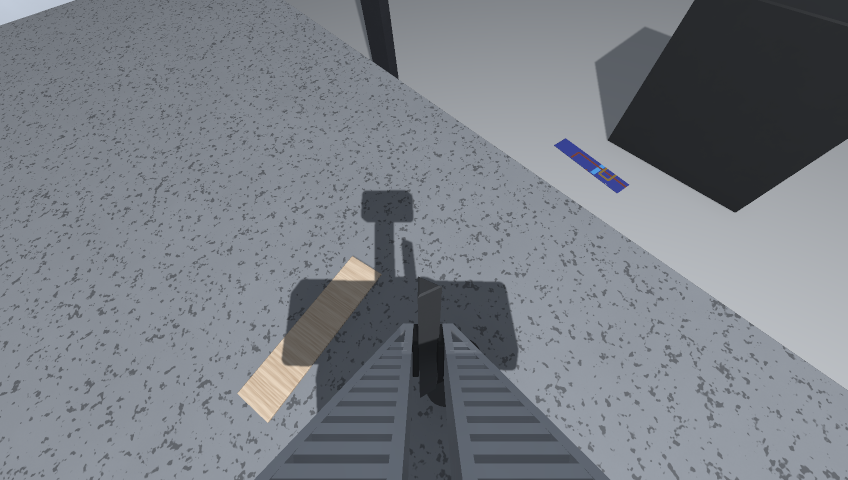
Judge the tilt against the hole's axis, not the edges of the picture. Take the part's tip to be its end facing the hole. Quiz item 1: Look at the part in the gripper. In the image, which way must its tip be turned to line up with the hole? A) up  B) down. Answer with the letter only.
A
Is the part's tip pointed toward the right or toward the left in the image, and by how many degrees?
Toward the left, 3°
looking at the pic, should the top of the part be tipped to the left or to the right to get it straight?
left
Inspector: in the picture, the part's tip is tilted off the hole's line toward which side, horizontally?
Left
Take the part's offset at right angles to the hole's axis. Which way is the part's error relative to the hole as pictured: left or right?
Left
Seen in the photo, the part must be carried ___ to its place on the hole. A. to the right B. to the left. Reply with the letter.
A
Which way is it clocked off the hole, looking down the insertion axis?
Counterclockwise
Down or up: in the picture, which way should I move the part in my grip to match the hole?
up
